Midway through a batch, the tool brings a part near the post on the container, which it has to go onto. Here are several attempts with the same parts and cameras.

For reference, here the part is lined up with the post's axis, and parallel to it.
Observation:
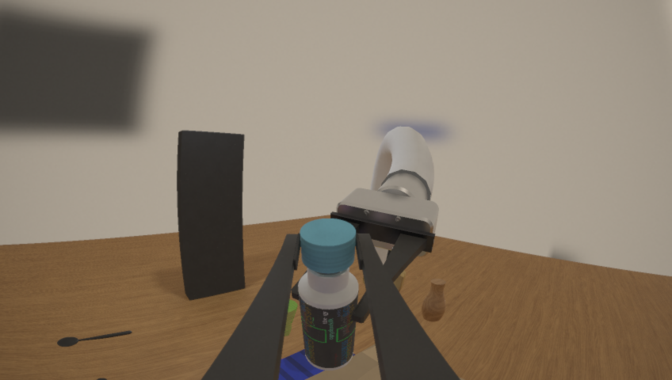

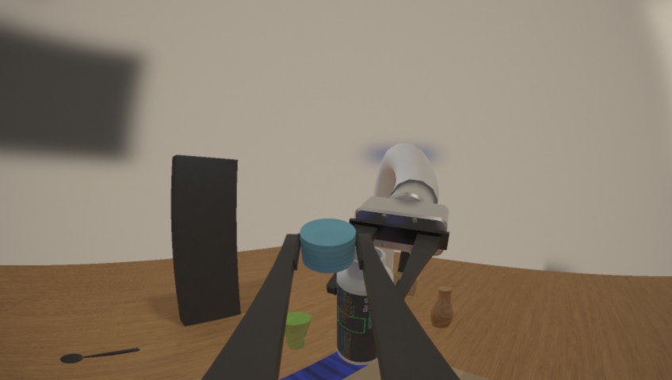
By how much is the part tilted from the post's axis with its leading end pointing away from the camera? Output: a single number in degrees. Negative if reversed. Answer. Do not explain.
5
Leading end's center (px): [328, 257]
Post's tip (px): [366, 253]
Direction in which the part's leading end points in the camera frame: [-0.01, 0.93, 0.36]

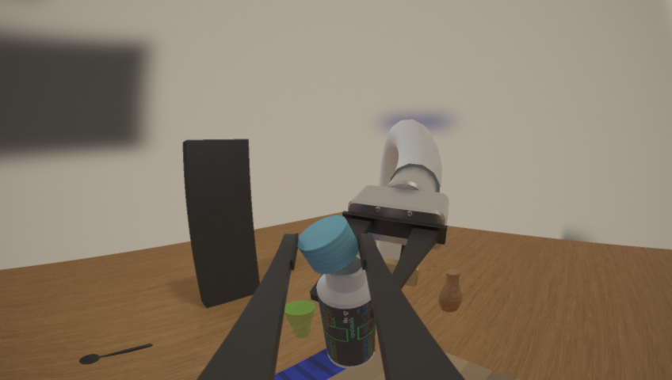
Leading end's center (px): [335, 255]
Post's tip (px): [344, 264]
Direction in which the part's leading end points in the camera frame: [0.43, 0.84, 0.34]

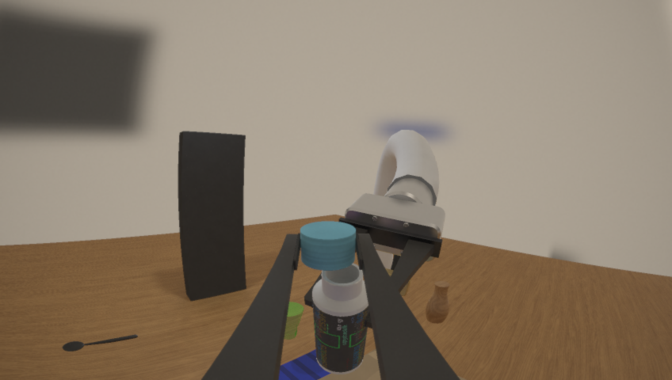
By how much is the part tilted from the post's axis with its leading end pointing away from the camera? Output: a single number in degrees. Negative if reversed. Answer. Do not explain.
-10
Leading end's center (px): [328, 258]
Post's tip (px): [342, 272]
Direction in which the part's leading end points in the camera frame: [-0.01, 0.98, 0.19]

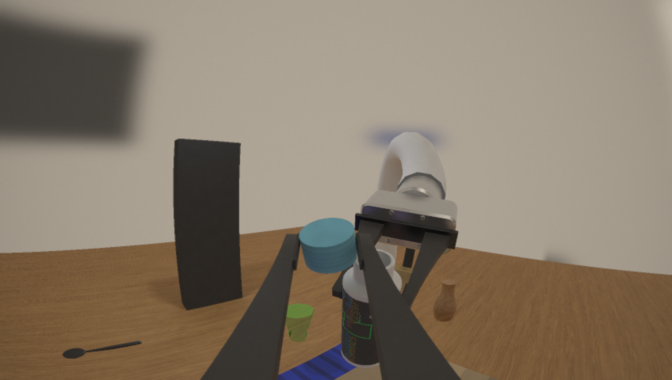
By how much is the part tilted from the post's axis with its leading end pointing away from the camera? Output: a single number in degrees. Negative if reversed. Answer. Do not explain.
4
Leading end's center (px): [330, 257]
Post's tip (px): [374, 259]
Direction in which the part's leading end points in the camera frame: [0.12, 0.92, 0.38]

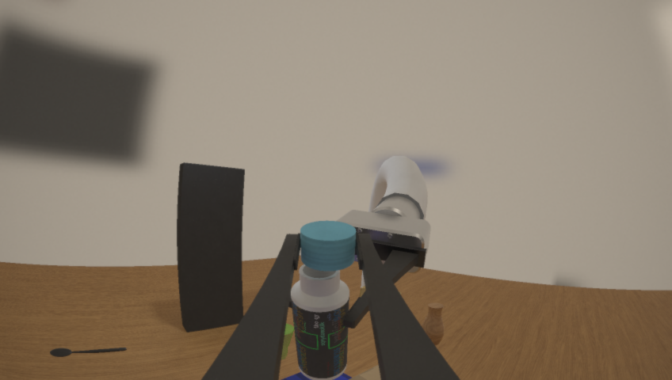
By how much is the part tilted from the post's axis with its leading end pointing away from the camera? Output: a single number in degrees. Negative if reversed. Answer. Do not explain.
0
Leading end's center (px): [327, 258]
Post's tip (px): [319, 269]
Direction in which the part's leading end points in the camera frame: [-0.03, 0.98, 0.22]

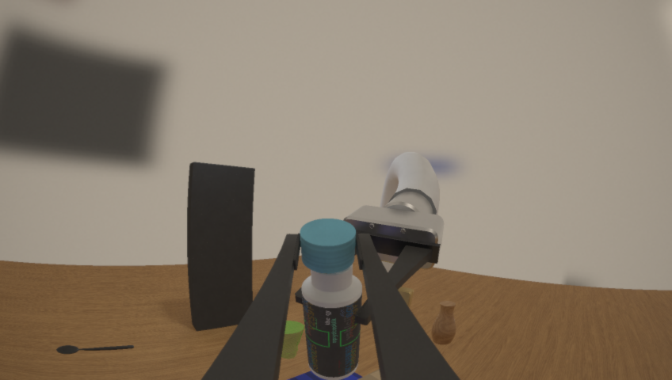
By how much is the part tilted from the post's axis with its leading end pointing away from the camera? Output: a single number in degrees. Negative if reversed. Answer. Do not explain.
8
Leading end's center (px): [328, 257]
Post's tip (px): [331, 263]
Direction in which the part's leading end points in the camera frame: [-0.01, 0.93, 0.36]

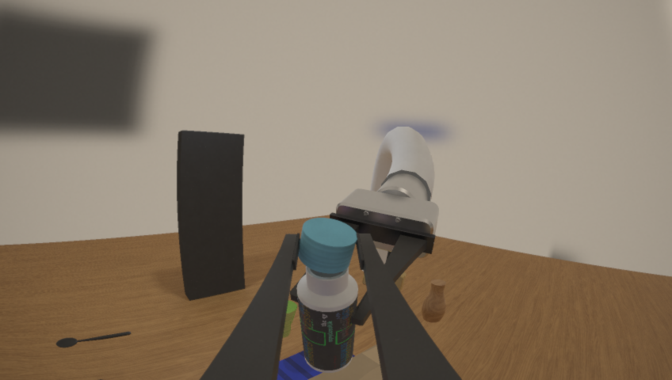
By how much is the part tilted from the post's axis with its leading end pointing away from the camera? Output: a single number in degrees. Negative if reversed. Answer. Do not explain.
0
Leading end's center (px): [324, 257]
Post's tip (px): [327, 266]
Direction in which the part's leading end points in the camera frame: [-0.21, 0.92, 0.34]
